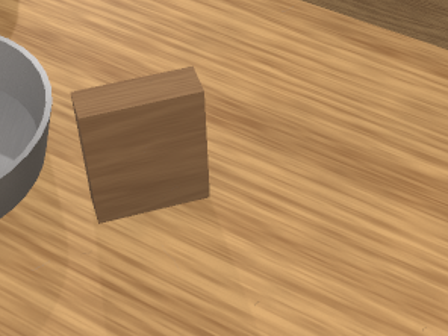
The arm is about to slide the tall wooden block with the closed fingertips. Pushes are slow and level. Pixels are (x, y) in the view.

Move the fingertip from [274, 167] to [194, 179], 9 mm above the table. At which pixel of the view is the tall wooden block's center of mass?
[144, 147]

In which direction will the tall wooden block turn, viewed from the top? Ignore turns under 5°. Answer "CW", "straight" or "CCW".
straight
